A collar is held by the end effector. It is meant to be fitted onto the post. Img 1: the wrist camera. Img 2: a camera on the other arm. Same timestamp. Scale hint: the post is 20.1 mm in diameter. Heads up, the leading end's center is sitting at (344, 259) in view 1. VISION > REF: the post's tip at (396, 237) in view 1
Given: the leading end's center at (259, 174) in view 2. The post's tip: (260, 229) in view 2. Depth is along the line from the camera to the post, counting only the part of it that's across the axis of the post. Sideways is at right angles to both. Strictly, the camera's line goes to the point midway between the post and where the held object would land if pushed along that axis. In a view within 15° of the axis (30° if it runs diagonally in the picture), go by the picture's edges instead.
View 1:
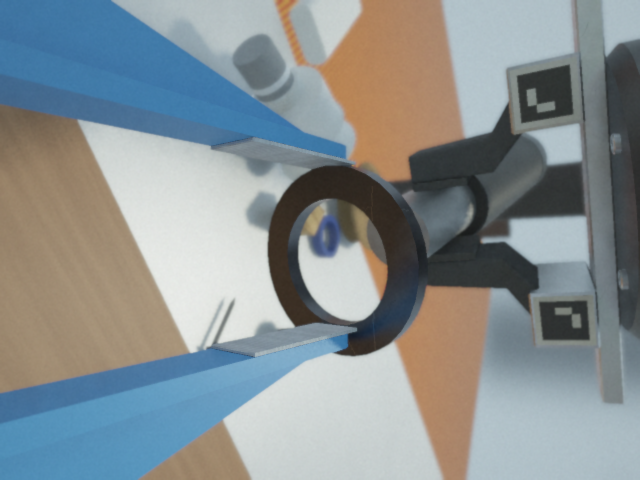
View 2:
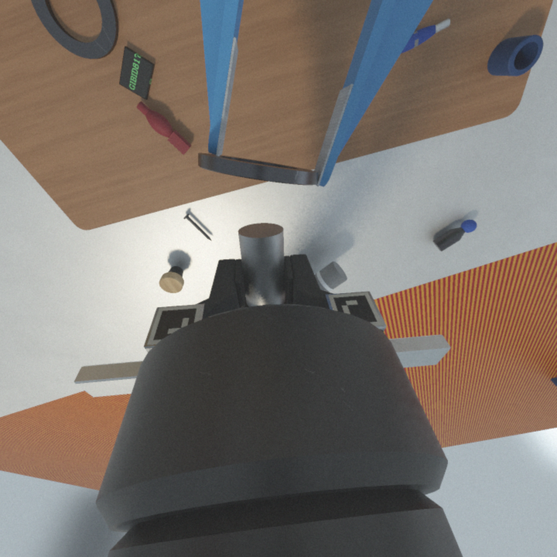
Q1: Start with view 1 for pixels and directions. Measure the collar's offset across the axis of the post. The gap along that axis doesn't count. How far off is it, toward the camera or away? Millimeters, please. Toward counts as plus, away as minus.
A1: -2.4 mm
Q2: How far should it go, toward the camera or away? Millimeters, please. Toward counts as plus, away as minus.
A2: +2.4 mm
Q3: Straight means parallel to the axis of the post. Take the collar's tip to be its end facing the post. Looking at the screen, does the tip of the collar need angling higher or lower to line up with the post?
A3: Higher
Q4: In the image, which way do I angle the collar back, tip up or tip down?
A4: Tip up
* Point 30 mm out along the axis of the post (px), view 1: (337, 274)
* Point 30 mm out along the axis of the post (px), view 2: (255, 153)
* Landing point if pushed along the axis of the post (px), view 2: (262, 227)
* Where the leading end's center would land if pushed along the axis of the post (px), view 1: (386, 234)
